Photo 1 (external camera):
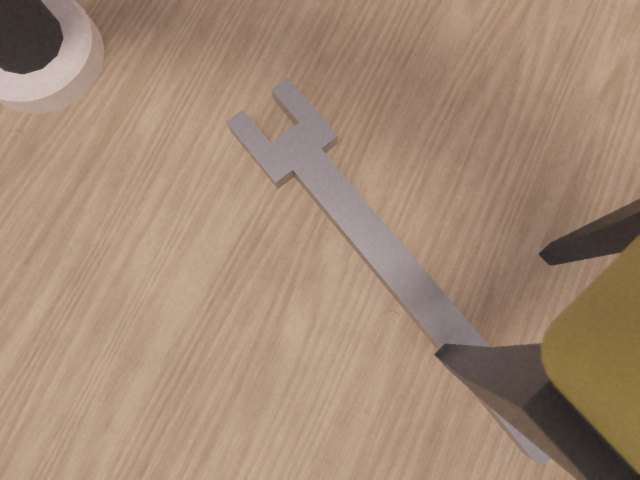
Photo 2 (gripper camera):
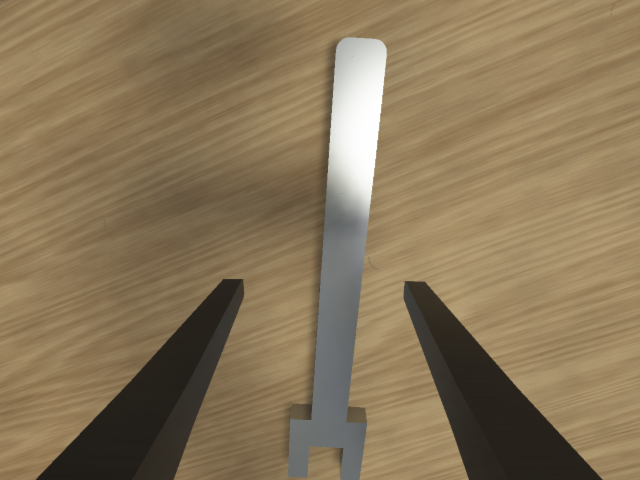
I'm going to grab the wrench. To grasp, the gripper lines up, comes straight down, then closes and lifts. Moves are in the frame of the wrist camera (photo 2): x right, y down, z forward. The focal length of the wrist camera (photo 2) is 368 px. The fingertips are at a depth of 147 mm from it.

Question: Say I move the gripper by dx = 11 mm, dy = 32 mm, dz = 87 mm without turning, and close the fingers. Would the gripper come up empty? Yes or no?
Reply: No

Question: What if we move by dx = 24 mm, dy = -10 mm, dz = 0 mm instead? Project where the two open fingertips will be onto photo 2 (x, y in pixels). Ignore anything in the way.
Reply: [304, 261] and [465, 263]

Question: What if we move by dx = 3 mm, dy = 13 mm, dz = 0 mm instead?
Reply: [252, 318] and [412, 320]
